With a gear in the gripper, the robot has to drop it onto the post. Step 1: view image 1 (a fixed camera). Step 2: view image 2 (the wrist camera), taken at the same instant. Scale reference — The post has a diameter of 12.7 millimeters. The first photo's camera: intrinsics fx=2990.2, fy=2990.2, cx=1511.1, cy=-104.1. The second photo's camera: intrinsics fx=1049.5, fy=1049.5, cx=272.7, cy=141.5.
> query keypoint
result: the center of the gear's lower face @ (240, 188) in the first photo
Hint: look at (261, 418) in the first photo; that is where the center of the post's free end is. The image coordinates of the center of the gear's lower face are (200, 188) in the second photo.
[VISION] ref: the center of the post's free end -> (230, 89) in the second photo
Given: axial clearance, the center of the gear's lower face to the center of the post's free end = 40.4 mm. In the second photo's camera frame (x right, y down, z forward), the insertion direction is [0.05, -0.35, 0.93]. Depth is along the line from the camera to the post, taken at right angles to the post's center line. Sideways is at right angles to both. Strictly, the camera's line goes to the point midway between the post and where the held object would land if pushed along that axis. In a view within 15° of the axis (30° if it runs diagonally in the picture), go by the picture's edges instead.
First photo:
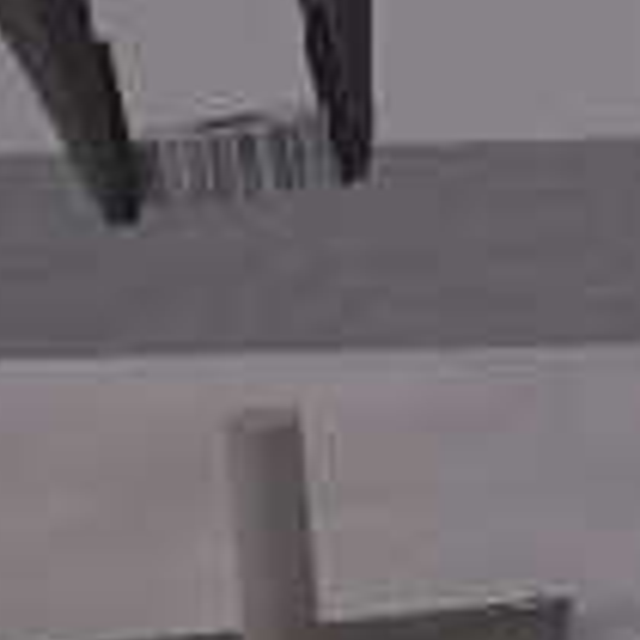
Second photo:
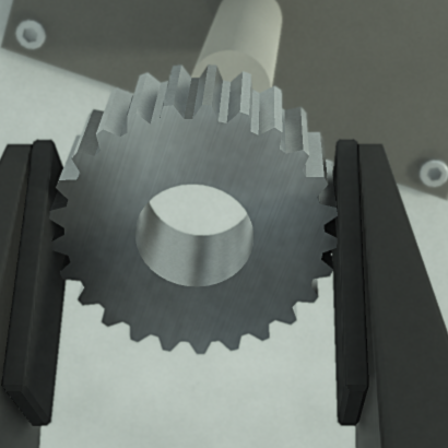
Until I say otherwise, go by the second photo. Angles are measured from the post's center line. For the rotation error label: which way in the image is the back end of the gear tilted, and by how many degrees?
Right, 4°
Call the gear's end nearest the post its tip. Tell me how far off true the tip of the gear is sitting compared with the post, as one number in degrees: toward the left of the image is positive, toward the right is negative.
4°
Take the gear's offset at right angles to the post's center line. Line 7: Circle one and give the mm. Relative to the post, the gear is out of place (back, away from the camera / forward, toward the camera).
Forward, toward the camera, 0.7 mm
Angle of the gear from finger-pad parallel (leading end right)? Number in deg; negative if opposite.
0
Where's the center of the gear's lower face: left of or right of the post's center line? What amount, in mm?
Left, 0.3 mm
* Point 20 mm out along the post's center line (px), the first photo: (250, 305)
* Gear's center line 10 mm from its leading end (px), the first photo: (231, 129)
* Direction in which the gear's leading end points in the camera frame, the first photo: [0.11, 0.99, 0.10]
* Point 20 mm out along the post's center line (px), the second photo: (217, 134)
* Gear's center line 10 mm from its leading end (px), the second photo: (195, 231)
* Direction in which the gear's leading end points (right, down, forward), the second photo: [0.00, -0.44, 0.90]
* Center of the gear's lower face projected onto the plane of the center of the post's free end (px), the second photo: (229, 85)
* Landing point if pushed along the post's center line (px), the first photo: (262, 419)
